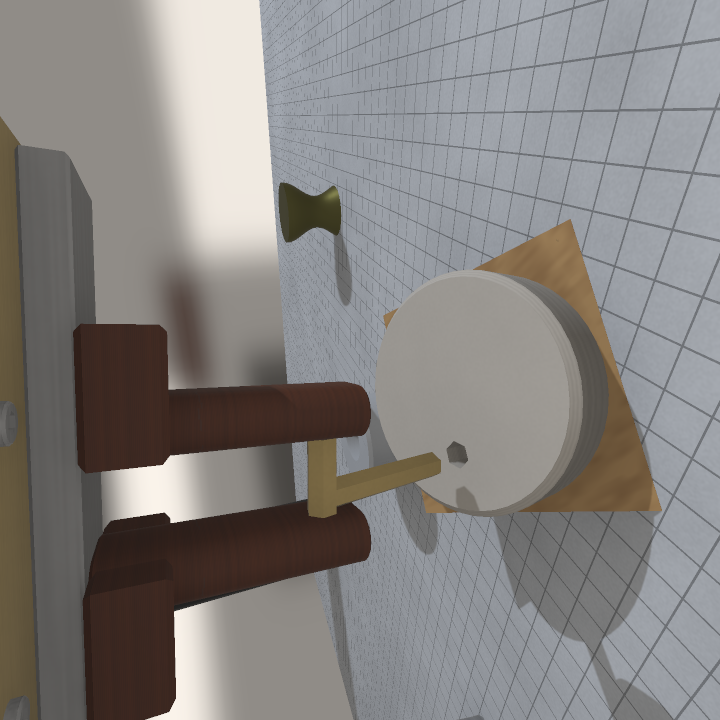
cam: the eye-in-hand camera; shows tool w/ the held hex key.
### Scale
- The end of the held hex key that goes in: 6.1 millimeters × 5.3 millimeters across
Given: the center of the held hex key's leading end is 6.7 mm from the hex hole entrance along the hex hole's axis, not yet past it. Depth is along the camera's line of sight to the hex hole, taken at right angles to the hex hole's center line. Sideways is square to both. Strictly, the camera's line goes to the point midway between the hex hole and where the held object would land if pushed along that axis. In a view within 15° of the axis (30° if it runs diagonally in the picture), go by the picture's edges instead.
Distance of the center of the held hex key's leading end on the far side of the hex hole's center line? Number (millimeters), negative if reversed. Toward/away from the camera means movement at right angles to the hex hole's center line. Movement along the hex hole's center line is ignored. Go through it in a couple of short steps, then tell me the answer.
Leading end at [433, 463], hex hole at [457, 454]
Gap along the axis ≈ 6.7 mm
Pushed straight in, it lands at [450, 459]
Its miss has a component of 7.7 px farther from the camera
Scale that way ≈ 3.1 px/mm
Offset = 7.7 / 3.1 = 2.5 mm
Final answer: 2.5
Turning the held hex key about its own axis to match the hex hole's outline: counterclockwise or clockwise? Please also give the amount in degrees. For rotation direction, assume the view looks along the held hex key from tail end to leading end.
17° counterclockwise
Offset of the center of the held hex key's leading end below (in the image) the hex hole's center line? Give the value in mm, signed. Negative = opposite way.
0.5
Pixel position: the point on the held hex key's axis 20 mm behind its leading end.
[372, 481]
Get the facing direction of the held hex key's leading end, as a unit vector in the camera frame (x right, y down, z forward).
[0.76, -0.03, 0.65]
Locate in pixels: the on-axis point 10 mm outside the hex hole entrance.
[430, 462]
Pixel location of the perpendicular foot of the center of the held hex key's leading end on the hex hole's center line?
[439, 459]
